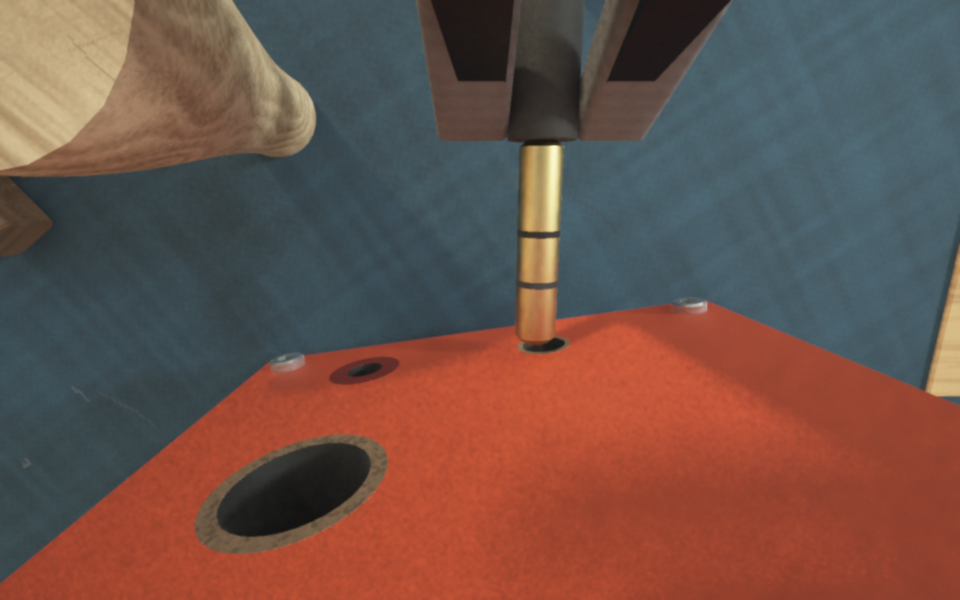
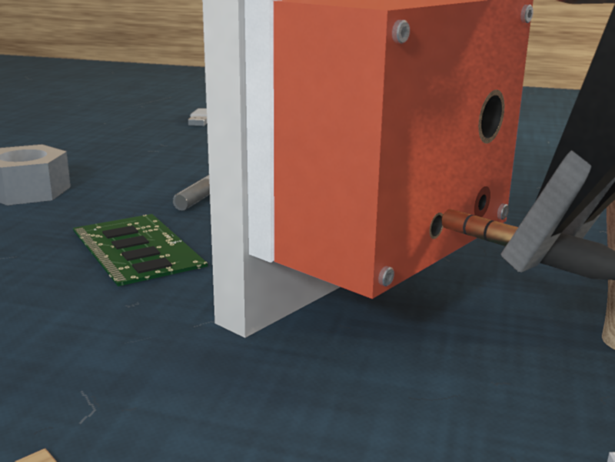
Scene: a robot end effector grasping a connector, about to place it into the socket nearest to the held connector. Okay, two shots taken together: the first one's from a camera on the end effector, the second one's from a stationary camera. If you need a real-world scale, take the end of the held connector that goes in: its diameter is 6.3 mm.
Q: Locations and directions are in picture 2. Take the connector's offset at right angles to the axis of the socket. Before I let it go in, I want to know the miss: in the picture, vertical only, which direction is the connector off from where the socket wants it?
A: Up

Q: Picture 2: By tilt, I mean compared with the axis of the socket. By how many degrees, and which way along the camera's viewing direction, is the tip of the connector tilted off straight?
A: 8° away from the camera

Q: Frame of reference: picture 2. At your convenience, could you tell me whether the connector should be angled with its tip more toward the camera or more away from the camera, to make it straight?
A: Toward

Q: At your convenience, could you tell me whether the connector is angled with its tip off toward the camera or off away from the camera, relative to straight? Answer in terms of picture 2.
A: Away
